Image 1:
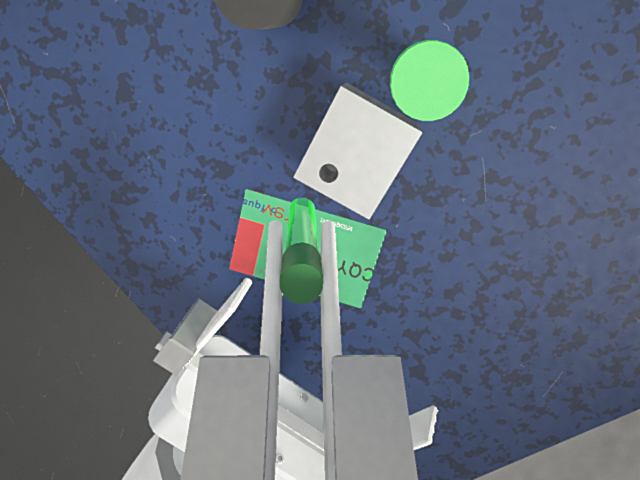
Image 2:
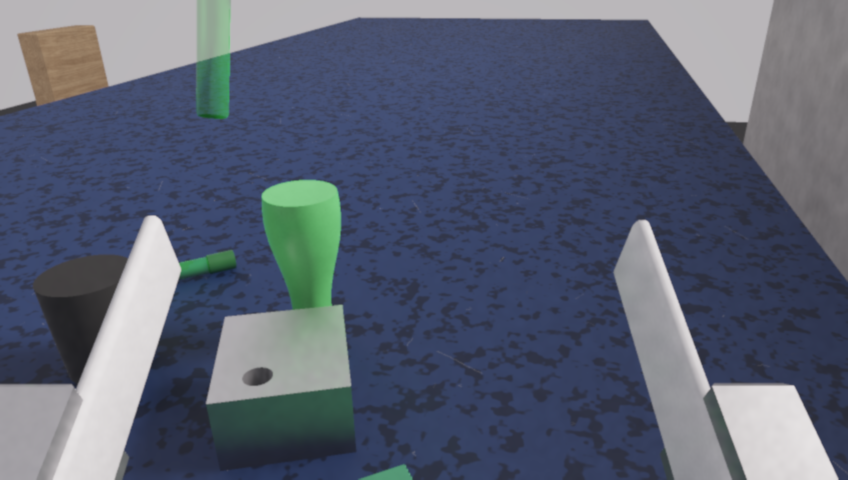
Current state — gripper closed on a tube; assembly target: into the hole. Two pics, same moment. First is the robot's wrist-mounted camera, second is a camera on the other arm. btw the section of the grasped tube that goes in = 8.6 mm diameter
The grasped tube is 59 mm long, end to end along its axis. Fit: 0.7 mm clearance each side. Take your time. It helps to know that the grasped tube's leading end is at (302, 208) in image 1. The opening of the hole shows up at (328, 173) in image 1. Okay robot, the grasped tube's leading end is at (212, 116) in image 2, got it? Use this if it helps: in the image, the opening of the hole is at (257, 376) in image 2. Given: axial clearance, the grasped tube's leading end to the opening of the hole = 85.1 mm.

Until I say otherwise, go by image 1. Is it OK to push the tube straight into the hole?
Not yet. Swing the tube's back end 10 deg left, pivoting on its leading end. Move the tube 1.6 mm left and 7.7 mm down in the image. Then slide it straight in.
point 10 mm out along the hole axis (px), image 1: (326, 178)
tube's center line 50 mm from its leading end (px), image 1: (301, 268)
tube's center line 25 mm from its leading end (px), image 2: (213, 23)
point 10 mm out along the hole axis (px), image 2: (253, 351)
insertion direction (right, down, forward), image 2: [0.01, 0.91, 0.42]
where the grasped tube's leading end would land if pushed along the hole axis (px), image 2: (252, 363)
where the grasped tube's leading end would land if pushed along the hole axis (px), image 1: (331, 158)
